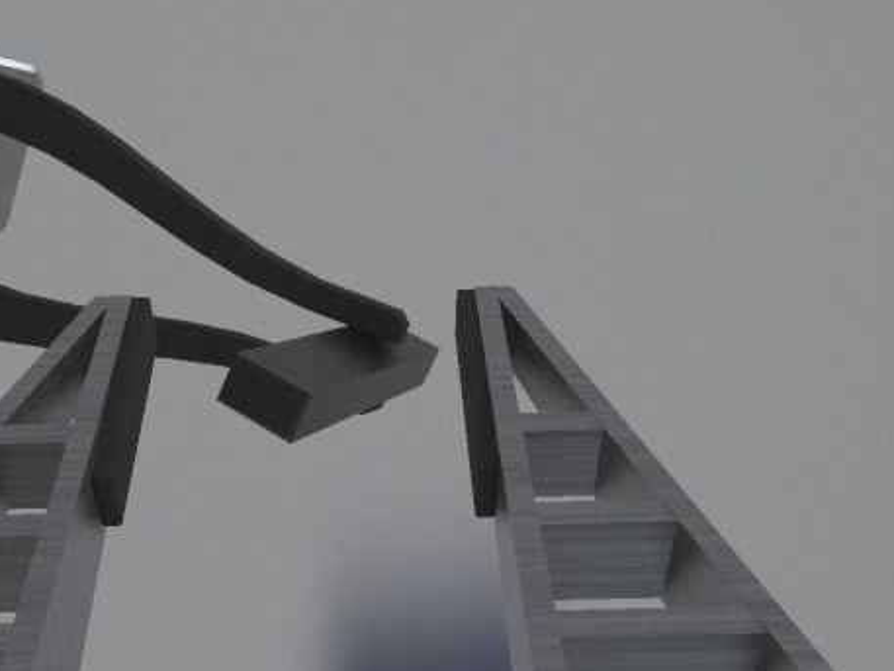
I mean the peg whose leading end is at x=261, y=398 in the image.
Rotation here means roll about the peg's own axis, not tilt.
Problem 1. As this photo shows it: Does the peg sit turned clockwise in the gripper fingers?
Yes
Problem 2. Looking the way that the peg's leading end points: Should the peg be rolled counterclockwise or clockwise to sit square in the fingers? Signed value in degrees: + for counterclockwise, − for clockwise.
-7.0
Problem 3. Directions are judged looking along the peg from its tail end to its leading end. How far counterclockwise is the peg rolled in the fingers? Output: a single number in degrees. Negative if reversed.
7.0
